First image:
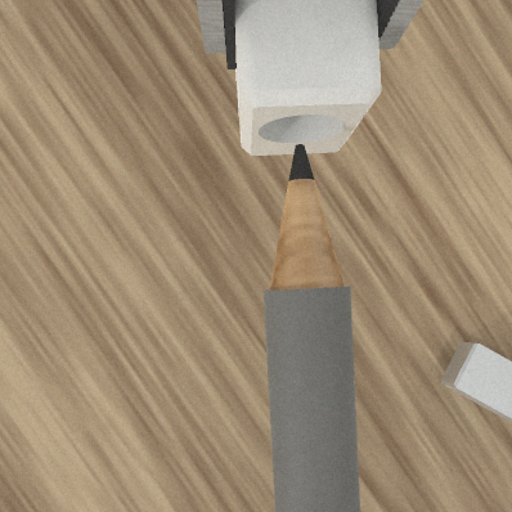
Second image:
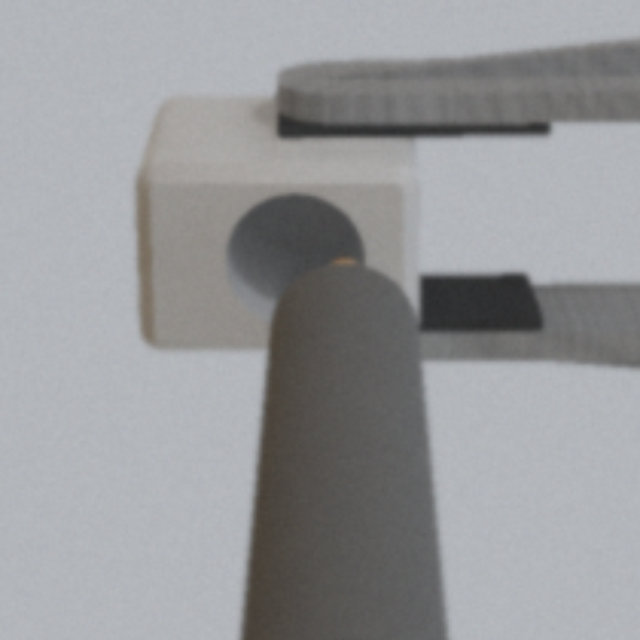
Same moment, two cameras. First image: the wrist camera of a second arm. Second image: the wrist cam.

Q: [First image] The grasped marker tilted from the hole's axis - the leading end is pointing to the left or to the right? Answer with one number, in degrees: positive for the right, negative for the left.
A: 1
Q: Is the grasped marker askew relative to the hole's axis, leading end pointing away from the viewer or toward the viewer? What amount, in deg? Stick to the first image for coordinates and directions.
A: 0 degrees
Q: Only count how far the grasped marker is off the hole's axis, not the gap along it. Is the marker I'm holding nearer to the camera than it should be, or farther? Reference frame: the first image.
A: It's nearer than it should be.
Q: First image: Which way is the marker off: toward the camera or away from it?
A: Toward the camera, 7.0 mm.
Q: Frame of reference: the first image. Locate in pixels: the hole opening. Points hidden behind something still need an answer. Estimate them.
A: [301, 130]
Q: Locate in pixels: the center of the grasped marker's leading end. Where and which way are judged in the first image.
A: [299, 145]
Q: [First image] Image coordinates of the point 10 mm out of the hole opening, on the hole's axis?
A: [304, 175]
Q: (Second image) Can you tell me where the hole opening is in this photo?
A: [295, 261]
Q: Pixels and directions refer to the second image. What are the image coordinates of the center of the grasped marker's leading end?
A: [344, 262]
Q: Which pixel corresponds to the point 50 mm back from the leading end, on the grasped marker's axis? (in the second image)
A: [344, 391]
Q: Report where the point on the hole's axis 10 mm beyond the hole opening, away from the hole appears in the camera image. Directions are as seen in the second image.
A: [293, 284]
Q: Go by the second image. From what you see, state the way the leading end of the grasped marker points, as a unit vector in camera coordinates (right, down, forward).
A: [0.00, -0.34, 0.94]
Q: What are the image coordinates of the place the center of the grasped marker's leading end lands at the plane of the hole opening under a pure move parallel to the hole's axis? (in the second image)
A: [344, 250]
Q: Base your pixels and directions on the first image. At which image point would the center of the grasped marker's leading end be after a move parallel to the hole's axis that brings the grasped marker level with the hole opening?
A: [298, 119]
